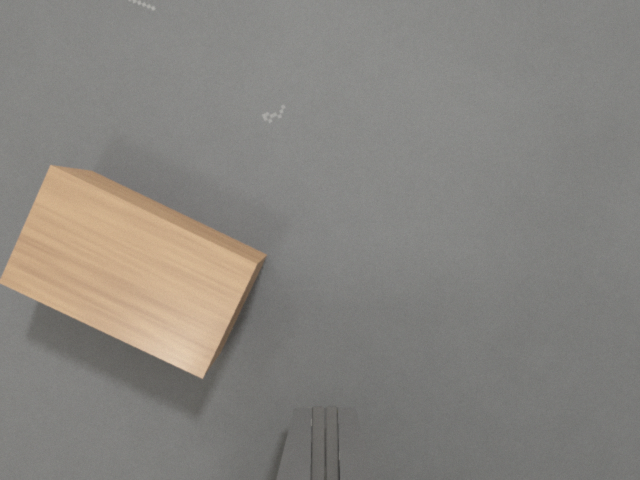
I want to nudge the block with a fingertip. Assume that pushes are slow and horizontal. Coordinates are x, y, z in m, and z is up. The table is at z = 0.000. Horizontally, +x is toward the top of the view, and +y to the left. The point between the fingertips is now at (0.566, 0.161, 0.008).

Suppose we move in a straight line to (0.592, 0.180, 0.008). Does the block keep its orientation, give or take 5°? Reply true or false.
false
